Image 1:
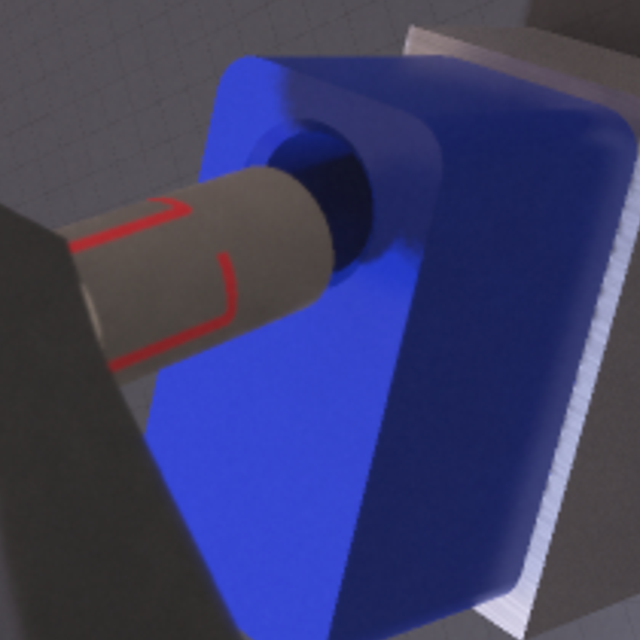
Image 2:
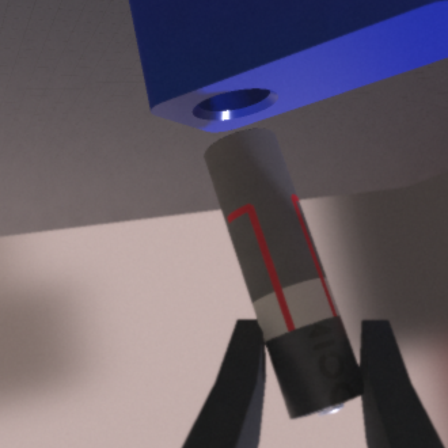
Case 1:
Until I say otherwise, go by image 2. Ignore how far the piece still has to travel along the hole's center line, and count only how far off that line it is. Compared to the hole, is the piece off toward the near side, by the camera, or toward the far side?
Toward the near side, 5.9 mm.

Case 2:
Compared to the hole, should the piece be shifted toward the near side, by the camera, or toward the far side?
Toward the far side, 5.9 mm.

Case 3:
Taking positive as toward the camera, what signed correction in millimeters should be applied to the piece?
-5.9 mm

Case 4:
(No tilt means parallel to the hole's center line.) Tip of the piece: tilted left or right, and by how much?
Left by 7°

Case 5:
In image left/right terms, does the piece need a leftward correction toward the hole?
No

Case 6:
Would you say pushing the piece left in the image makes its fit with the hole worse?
Yes

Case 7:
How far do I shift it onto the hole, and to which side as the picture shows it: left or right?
1.2 mm to the right

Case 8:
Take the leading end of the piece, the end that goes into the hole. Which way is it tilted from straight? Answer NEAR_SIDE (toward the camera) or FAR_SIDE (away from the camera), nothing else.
FAR_SIDE

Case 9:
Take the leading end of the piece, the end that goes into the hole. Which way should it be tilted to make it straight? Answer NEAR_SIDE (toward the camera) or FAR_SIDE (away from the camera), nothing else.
NEAR_SIDE

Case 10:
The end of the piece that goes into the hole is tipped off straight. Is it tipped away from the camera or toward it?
away
